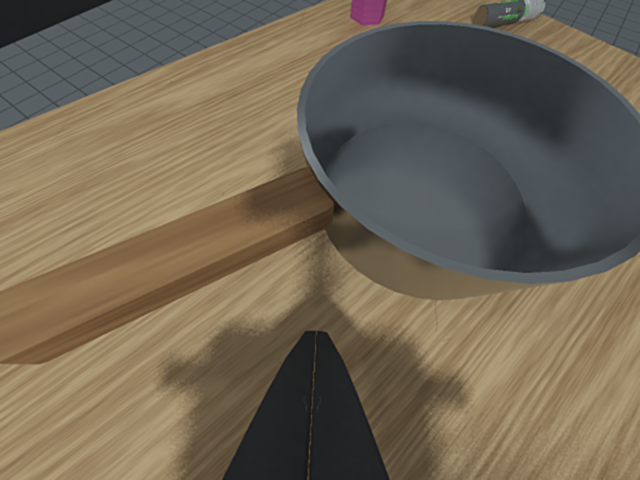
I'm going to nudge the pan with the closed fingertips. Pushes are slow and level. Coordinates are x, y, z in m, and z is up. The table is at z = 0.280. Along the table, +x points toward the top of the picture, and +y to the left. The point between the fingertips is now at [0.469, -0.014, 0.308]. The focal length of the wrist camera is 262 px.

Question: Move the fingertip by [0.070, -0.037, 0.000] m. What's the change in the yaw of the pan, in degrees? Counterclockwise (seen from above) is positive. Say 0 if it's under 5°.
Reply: -7

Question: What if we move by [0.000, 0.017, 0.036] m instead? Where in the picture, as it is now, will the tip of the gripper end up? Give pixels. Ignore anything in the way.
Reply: [256, 321]

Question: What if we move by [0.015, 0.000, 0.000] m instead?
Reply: [316, 297]

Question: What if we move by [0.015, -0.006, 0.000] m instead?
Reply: [329, 298]

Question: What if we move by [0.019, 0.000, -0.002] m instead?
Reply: [316, 290]
